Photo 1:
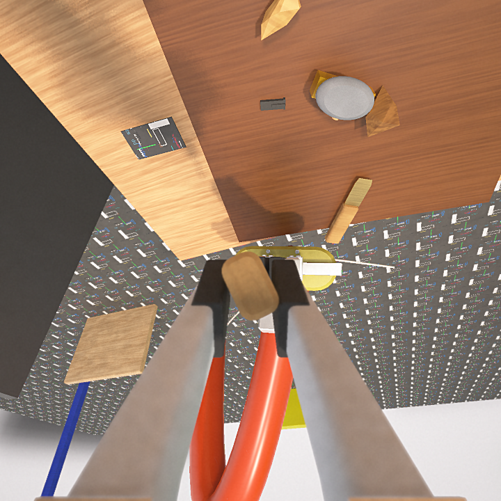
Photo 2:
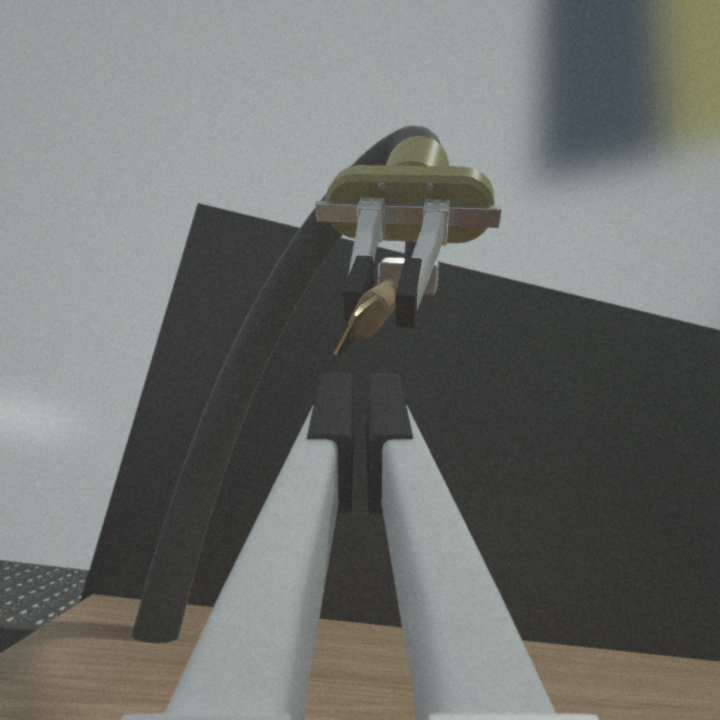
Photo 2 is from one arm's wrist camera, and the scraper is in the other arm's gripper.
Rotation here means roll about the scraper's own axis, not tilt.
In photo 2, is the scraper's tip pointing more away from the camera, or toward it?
Toward

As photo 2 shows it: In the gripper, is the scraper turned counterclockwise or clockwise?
Clockwise
